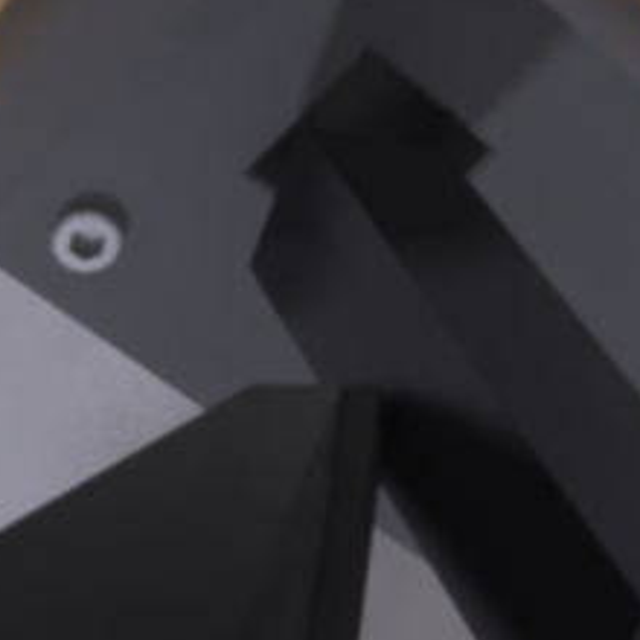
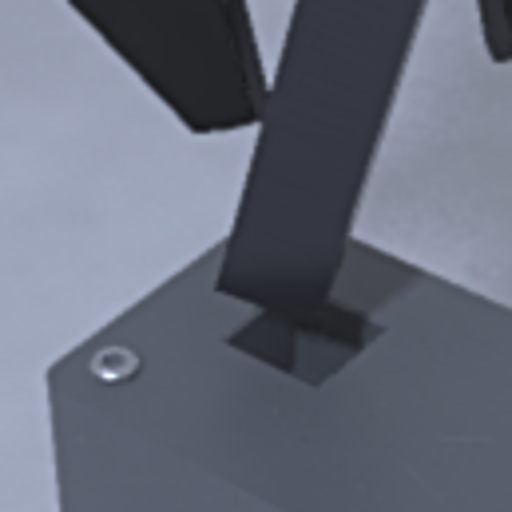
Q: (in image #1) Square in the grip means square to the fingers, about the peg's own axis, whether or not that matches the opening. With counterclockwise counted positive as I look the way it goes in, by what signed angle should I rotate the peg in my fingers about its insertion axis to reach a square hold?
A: 25°
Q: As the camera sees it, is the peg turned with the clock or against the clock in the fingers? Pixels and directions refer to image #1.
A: with
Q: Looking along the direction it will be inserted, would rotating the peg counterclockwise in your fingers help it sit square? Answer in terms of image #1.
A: Yes
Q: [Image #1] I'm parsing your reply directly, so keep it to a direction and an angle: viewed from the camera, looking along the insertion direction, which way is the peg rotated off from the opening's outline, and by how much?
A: counterclockwise 23°
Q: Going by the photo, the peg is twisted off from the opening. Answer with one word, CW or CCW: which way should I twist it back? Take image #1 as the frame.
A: CW
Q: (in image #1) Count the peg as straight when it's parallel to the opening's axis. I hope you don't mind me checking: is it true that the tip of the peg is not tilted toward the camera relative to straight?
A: No
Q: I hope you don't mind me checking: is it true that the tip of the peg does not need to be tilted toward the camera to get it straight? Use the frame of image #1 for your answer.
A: Yes
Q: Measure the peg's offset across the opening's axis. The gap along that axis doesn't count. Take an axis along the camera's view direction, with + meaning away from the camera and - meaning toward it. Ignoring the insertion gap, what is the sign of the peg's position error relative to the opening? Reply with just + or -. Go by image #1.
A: -
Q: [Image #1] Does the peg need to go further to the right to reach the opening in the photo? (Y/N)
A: Y
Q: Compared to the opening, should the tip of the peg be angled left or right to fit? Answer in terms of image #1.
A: Right.
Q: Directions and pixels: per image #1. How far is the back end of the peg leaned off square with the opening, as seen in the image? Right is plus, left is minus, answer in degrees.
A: 11°
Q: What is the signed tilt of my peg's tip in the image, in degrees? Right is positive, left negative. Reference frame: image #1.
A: -11°
